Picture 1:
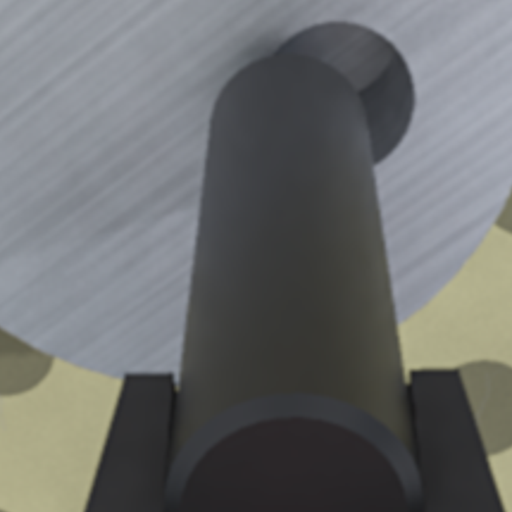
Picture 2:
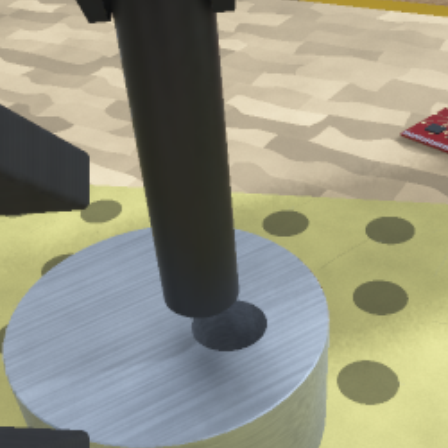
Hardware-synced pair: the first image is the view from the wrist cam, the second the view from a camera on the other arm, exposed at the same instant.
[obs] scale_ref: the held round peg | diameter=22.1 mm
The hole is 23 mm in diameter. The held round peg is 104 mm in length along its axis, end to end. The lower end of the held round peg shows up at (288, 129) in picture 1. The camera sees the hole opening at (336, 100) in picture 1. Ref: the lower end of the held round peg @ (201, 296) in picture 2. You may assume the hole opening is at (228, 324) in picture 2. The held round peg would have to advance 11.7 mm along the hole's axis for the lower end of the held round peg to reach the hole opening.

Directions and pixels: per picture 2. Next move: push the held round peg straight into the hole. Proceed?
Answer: Not yet. Shift the held round peg 7.1 mm right and 0.8 mm closer to the camera. Then guide it straight in.
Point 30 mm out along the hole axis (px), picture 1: (343, 170)
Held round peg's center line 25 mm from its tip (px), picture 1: (289, 191)
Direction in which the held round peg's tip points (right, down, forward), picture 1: [0.00, -0.51, 0.86]
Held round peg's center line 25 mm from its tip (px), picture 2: (192, 225)
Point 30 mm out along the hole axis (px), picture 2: (220, 243)
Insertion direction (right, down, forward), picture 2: [0.12, 0.72, 0.68]
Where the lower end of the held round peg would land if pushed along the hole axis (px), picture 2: (205, 325)
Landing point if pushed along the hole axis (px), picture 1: (287, 104)
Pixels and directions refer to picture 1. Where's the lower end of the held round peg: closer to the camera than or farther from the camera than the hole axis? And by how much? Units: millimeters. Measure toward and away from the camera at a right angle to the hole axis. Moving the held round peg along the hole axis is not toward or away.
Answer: 0.1 mm farther
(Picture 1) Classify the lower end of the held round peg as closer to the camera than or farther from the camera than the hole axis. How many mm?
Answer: 0.1 mm farther
